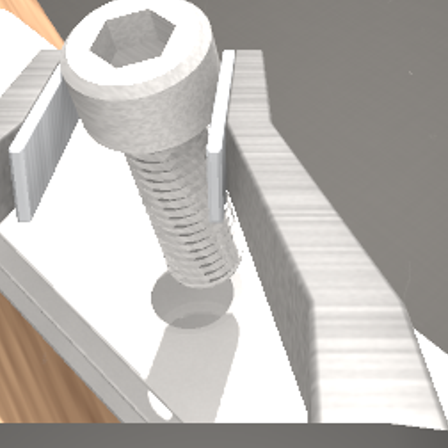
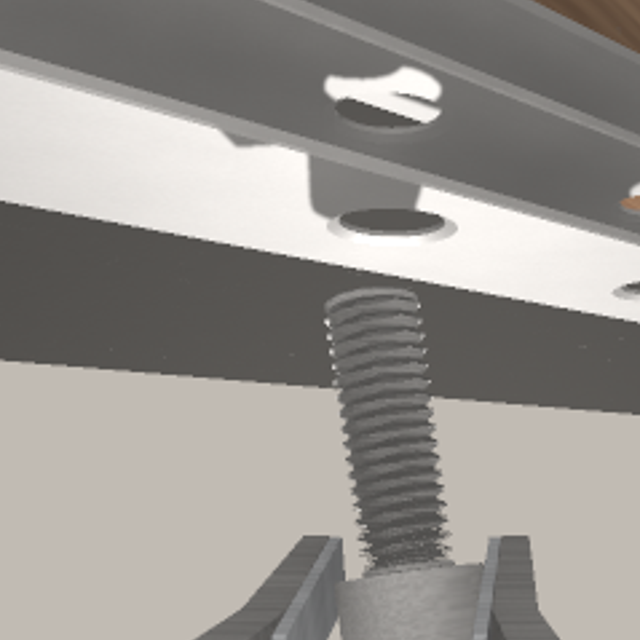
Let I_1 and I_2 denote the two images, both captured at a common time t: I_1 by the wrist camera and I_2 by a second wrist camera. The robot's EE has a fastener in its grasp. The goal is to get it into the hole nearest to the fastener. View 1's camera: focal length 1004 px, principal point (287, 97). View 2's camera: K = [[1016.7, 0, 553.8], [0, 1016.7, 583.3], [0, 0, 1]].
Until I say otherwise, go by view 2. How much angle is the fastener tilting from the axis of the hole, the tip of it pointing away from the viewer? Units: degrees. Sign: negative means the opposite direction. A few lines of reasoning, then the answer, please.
If it were straight, the fastener would be seen about 78° from end-on
It's seen about 74° from end-on
Its rear end leans 78 - 74 = 4° toward the viewer, so its tip points away from the viewer
=> 4
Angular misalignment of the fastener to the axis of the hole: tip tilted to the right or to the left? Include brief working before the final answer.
Tip at (371, 300)
50 mm back along its center line: (413, 600)
If it were straight, that would be at (383, 602)
The difference has a component of 30.1 px to the right
At about 6.06 px/mm, that's 30.1 / 6.06 = 5.0 mm
Its rear end leans asin(5.0 / 50) = 6° that way, so its tip points to the left
=> Left
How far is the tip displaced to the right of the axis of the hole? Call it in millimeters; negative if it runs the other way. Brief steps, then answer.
Tip at (371, 300), hole at (392, 228)
Gap along the axis ≈ 11.8 mm
Pushed straight in, it lands at (368, 227)
Its miss has a component of 24.4 px to the left
Scale that way ≈ 6.15 px/mm
Offset = 24.4 / 6.15 = 4.0 mm
=> -4.0
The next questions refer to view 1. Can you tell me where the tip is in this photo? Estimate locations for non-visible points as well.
(205, 257)
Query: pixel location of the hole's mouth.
(191, 291)
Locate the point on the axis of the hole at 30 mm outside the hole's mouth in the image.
(177, 193)
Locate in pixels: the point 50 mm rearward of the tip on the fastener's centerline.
(146, 79)
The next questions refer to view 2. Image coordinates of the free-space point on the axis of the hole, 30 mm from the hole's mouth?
(399, 411)
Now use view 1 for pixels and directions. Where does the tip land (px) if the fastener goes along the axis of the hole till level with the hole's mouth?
(210, 293)
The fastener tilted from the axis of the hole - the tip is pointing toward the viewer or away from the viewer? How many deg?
Away, 2 degrees
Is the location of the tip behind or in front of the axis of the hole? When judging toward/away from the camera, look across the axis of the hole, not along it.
In front
